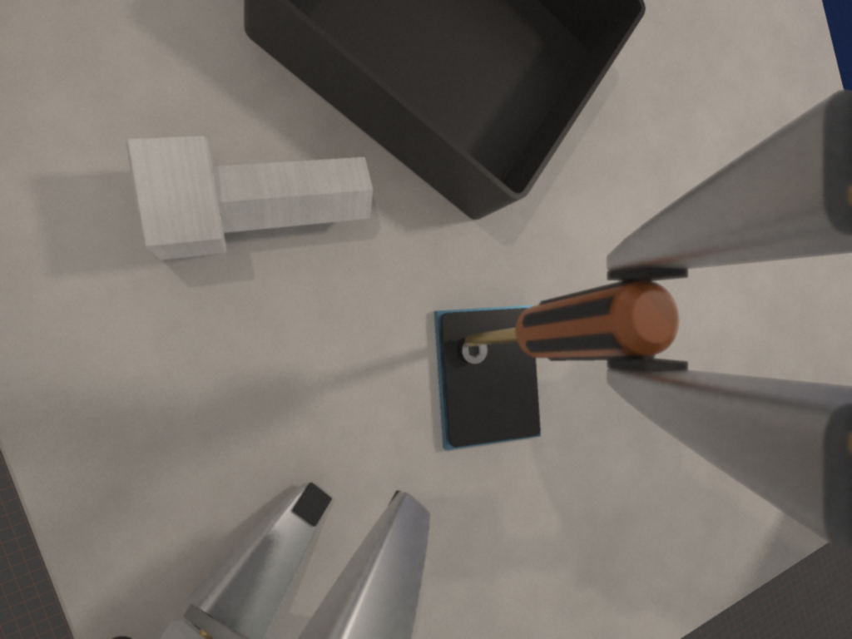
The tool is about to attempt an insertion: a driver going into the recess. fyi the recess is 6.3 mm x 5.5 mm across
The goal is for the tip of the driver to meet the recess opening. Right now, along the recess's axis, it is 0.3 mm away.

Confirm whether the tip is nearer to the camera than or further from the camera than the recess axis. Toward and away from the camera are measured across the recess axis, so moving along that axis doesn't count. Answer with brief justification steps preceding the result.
Tip at (469, 340), recess at (474, 350)
Gap along the axis ≈ 0.3 mm
Pushed straight in, it lands at (469, 340)
Its miss has a component of 6.1 px nearer to the camera
Scale that way ≈ 1.88 px/mm
Offset = 6.1 / 1.88 = 3.2 mm
So: Nearer
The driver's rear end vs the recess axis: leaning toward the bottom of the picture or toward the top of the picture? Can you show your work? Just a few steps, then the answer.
Tip at (469, 340)
50 mm back along its center line: (511, 335)
If it were straight, that would be at (518, 342)
The difference has a component of 6.9 px toward the top of the picture
At about 2.5 px/mm, that's 6.9 / 2.5 = 2.8 mm
Its rear end leans asin(2.8 / 50) = 3° that way, so its tip points toward the bottom of the picture
So: Up
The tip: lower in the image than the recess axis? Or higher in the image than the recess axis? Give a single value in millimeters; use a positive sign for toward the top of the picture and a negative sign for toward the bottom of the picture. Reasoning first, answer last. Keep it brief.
Tip at (469, 340), recess at (474, 350)
Gap along the axis ≈ 0.3 mm
Pushed straight in, it lands at (469, 340)
Its miss has a component of 9.1 px toward the top of the picture
Scale that way ≈ 2.04 px/mm
Offset = 9.1 / 2.04 = 4.5 mm
So: 4.5
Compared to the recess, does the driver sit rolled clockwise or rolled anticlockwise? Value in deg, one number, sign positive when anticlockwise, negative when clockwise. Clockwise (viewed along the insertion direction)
-4
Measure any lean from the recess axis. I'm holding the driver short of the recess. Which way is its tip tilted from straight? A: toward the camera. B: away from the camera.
B
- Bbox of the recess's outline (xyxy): [469, 344, 480, 356]
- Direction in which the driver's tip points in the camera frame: [-0.26, 0.08, 0.96]
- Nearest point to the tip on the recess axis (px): (475, 350)
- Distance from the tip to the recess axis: 5.5 mm
